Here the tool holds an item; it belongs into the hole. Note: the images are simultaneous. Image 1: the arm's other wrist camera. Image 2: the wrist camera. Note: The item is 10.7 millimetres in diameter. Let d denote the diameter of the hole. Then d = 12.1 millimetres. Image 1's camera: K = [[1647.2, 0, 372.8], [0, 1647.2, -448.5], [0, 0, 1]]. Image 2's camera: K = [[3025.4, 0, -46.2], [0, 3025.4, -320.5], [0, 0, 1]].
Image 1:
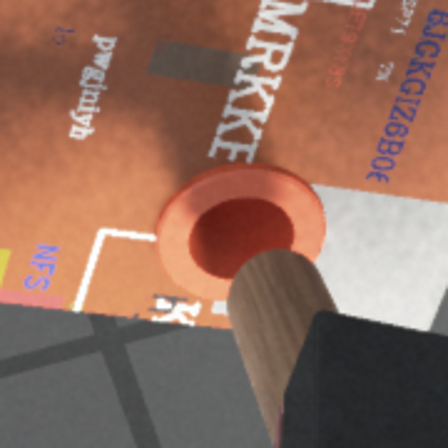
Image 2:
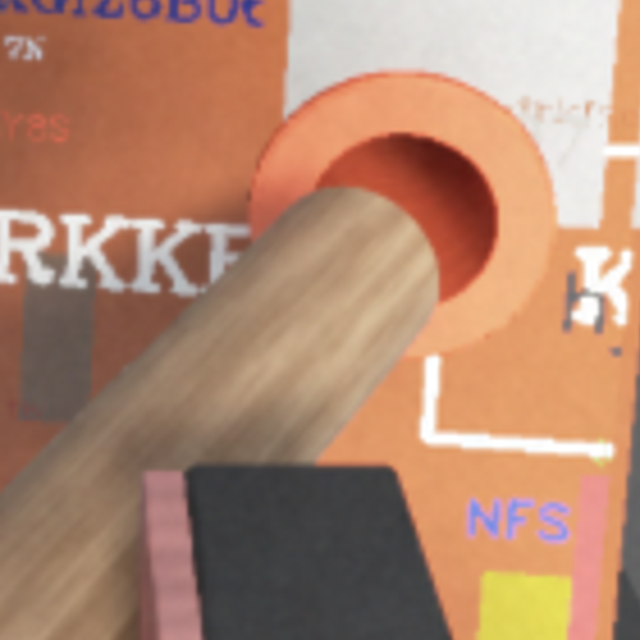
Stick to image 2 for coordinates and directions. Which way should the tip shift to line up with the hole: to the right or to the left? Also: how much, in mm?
2.8 mm right
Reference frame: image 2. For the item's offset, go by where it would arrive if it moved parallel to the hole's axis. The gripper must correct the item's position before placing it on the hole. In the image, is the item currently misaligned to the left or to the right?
To the left
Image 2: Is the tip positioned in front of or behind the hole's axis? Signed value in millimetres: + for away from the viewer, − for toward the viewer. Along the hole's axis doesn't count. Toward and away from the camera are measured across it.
-2.3
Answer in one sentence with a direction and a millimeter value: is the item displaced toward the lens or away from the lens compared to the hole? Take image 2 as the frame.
It is displaced 2.3 mm toward the lens.
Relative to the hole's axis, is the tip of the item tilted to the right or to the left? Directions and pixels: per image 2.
right
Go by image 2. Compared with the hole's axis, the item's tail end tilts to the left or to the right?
left
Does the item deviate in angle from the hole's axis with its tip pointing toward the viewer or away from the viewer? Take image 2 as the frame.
away
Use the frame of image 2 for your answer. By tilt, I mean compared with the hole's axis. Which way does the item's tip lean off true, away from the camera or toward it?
Away
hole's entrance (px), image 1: (241, 239)
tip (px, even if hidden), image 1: (273, 293)
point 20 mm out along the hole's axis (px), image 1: (256, 385)
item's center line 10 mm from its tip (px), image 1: (292, 336)
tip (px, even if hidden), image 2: (360, 263)
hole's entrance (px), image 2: (402, 222)
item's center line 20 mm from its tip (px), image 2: (237, 397)
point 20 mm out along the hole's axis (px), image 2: (422, 363)
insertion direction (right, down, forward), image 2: [0.09, -0.23, 0.97]
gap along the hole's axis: 10.7 mm
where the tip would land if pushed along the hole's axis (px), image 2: (353, 193)
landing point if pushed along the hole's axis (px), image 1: (264, 219)
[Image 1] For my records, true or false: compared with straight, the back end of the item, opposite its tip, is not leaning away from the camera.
True
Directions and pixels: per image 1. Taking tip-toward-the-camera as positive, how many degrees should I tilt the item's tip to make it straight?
20 degrees
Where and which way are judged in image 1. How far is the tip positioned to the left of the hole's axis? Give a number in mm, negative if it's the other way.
-2.8
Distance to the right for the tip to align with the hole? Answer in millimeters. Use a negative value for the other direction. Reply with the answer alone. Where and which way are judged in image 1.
-2.8
